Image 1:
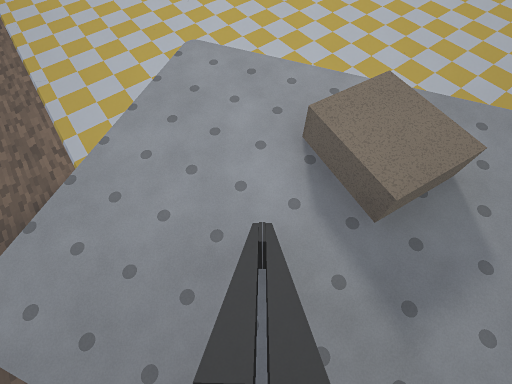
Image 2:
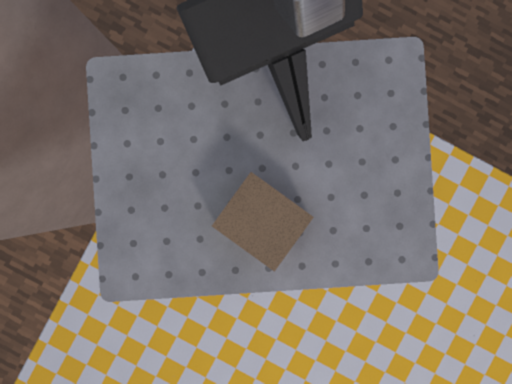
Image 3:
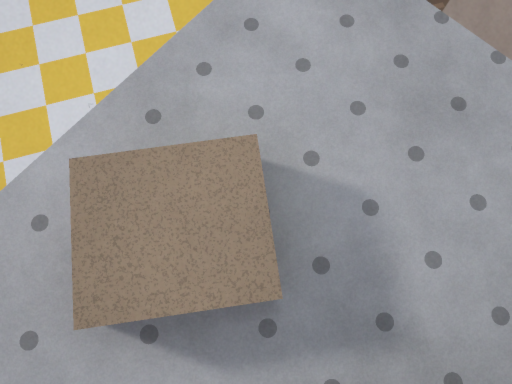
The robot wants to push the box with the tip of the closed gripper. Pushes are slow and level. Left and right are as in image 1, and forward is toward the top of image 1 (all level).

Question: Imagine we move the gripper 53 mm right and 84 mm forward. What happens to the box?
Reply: It slides, and turns clockwise by about 25° (seen from above).
